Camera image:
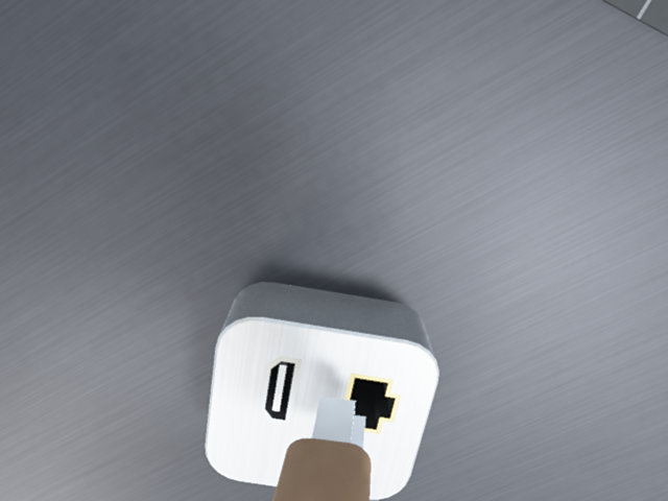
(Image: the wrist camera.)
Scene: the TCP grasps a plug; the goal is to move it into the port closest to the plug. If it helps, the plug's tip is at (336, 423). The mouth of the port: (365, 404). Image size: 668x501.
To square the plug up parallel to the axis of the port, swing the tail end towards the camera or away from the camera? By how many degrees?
away, 1°

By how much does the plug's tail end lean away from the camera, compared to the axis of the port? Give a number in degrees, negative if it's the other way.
-1

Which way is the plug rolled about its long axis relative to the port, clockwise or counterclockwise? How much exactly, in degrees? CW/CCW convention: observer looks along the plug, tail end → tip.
counterclockwise, 7°

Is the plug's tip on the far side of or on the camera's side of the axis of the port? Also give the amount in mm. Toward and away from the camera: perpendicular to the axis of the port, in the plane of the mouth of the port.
camera's side, 1 mm

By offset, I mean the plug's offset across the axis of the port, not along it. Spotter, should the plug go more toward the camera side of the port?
No

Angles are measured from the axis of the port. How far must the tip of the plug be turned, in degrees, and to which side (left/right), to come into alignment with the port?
6 degrees, left

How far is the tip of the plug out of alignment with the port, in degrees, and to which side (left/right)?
6 degrees, right

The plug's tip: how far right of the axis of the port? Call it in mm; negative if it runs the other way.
-6

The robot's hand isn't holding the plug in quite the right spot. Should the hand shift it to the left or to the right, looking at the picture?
It should shift it to the right.
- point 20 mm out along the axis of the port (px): (372, 479)
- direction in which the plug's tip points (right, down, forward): [0.12, -0.33, 0.94]
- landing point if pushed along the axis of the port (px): (336, 399)
